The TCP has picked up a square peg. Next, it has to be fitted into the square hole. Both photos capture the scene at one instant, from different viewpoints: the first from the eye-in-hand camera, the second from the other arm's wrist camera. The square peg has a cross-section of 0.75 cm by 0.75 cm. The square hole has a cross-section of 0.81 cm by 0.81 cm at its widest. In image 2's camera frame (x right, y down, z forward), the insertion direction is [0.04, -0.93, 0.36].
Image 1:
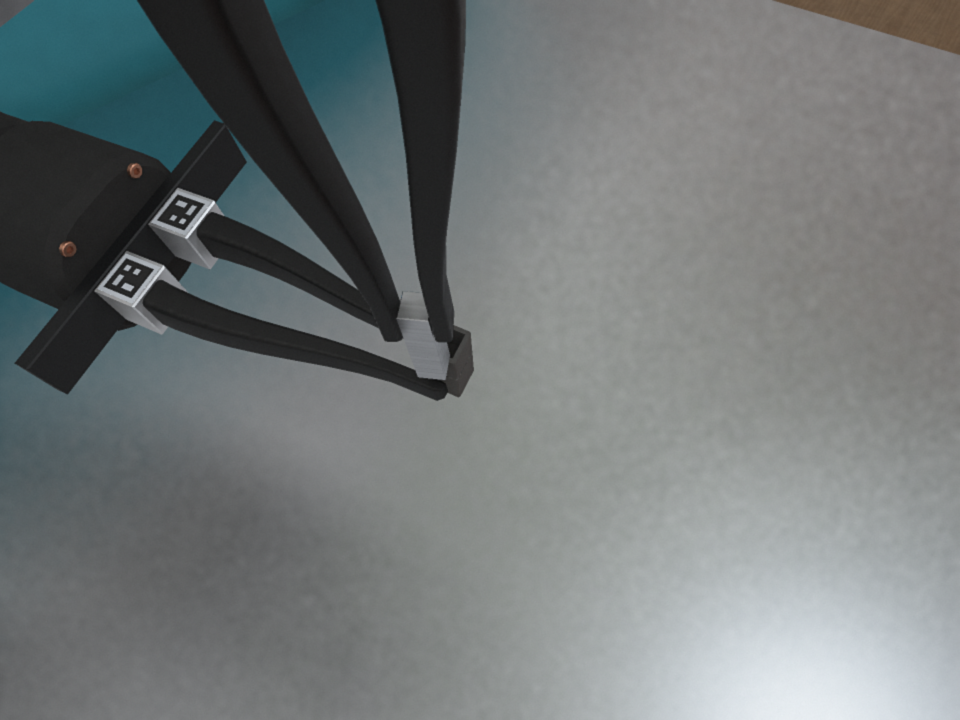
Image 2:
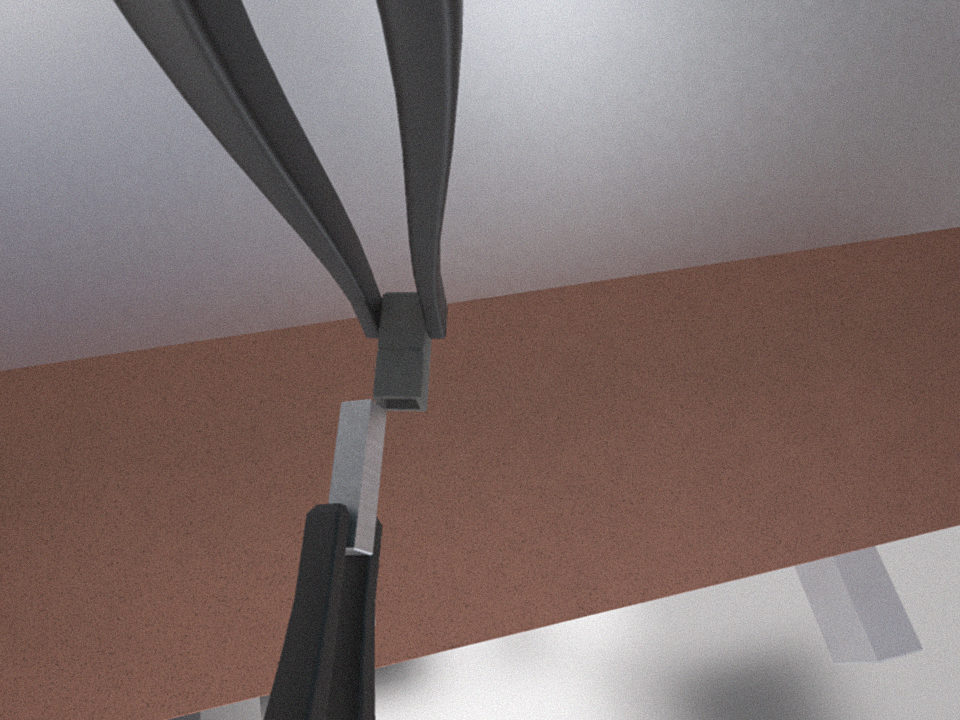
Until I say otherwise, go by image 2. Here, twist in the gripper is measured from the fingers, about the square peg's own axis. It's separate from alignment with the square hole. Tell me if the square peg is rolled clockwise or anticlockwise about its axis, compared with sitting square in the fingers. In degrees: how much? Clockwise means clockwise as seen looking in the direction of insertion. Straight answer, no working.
5.5° clockwise
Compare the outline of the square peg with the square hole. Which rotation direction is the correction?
Clockwise
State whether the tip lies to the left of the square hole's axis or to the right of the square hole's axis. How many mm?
7.9 mm left
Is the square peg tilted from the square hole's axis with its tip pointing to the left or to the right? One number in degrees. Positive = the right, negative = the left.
0.6
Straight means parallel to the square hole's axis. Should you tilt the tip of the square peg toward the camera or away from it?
toward
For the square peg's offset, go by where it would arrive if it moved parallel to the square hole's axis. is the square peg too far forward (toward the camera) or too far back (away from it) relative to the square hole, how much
too far back, 2.5 mm
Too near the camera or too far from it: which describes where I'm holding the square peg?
Too far from it.
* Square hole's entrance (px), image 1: x=445, y=341
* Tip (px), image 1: x=434, y=366
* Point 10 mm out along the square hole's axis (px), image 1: x=442, y=324
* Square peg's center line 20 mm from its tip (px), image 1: x=423, y=331
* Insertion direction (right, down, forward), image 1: [0.03, 0.42, 0.91]
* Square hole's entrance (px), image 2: x=400, y=404
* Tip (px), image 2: x=364, y=405
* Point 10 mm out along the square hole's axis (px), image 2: x=396, y=447
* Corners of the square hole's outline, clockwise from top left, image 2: x=378, y=398, x=415, y=398, x=420, y=409, x=386, y=409
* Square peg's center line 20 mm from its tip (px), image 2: x=354, y=494
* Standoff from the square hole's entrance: 0.4 mm
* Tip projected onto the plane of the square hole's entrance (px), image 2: x=364, y=404
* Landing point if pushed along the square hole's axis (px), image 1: x=434, y=367
